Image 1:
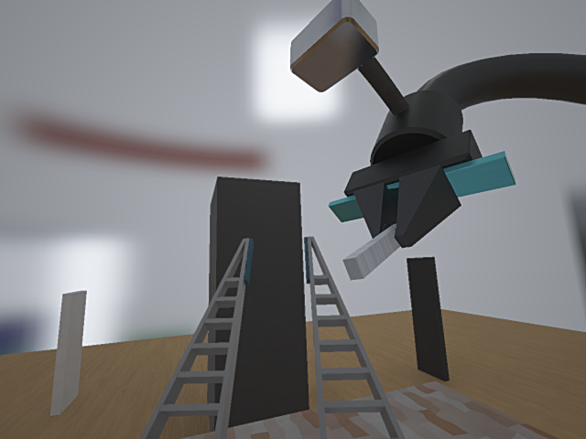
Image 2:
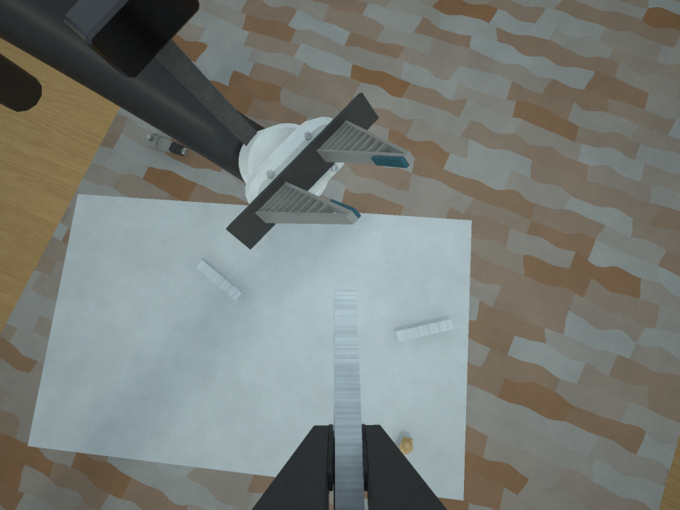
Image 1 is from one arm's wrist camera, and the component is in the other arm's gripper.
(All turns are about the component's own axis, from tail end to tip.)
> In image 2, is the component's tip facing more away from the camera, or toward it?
away

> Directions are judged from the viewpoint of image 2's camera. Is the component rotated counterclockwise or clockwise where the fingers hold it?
clockwise
